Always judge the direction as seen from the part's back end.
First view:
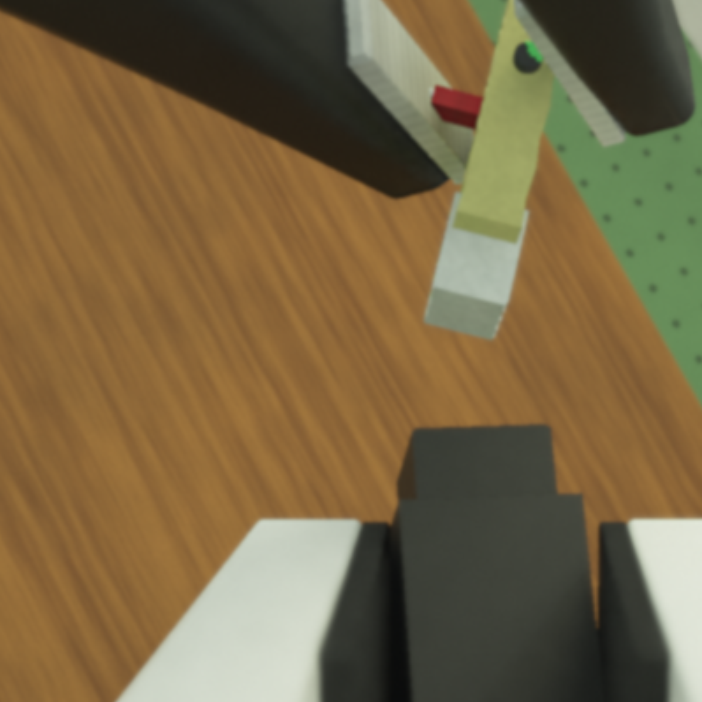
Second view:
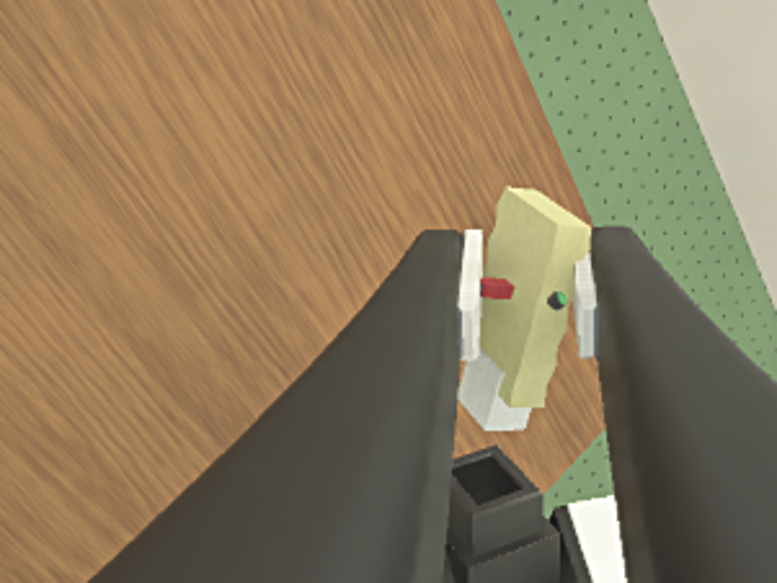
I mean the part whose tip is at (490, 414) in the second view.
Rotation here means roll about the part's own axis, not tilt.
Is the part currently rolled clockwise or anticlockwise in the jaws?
Anticlockwise
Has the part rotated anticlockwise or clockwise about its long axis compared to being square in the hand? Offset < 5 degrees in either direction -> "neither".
Anticlockwise
